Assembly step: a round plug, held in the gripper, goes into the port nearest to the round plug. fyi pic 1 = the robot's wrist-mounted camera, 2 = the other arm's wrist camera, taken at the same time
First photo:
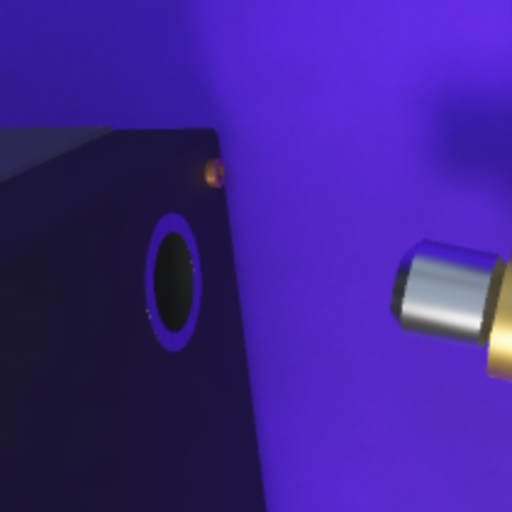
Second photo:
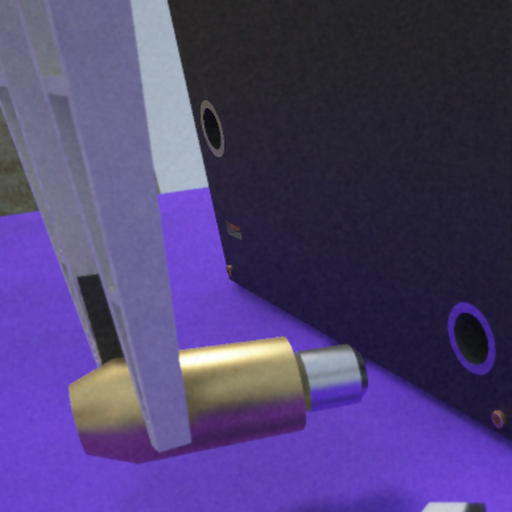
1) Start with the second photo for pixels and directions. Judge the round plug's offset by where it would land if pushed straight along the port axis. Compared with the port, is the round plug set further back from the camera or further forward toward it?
Further back

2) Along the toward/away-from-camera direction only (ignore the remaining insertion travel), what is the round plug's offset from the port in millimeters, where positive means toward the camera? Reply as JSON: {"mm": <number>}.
{"mm": -0.7}

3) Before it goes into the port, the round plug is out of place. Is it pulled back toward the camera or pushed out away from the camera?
Pushed out

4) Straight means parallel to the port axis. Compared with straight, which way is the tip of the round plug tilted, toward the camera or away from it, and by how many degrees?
Toward the camera, 10°

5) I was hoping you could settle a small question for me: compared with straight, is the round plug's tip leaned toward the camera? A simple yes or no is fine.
Yes

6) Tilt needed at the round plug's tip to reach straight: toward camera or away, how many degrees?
Away, 10°

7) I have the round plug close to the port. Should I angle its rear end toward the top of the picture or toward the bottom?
Bottom

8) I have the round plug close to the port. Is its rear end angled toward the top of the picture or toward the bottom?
Top

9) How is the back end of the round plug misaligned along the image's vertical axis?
Tilted up
